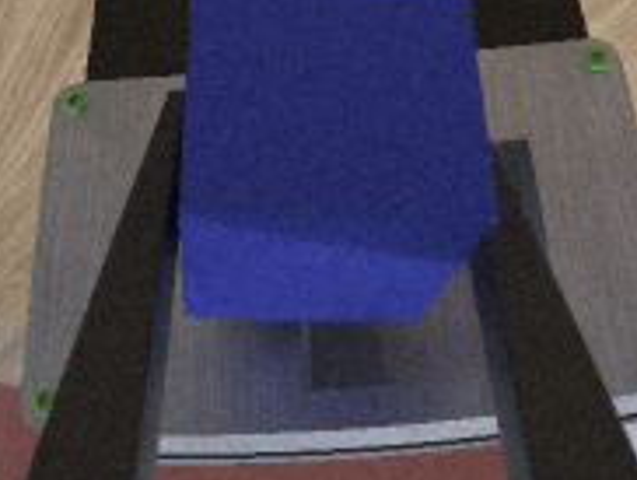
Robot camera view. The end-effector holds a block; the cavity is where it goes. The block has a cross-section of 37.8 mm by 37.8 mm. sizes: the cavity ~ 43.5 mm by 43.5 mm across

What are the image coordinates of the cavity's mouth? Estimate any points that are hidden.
(424, 259)

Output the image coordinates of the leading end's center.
(299, 214)

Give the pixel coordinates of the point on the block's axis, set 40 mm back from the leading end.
(331, 101)

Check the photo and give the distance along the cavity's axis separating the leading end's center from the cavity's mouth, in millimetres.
7.2 mm

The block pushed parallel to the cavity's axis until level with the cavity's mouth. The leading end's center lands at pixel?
(303, 230)

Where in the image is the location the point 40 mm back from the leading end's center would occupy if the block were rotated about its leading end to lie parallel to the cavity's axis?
(269, 91)

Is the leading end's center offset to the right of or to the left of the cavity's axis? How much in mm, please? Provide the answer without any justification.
left, 20.4 mm

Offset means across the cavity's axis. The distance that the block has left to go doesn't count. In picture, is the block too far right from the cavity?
No

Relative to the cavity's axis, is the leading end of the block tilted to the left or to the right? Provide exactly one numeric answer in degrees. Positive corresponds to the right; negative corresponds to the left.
-12

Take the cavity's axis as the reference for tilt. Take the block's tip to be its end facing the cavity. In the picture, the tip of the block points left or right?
left

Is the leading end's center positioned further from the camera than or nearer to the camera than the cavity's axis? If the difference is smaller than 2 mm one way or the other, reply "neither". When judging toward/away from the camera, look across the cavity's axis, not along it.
further

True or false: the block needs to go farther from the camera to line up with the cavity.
False

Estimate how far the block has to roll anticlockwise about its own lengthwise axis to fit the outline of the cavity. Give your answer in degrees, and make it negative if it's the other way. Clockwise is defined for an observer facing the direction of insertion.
1

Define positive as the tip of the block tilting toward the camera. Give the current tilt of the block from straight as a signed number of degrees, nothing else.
-3

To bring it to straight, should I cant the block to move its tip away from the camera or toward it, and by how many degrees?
Tip toward the camera, 3°
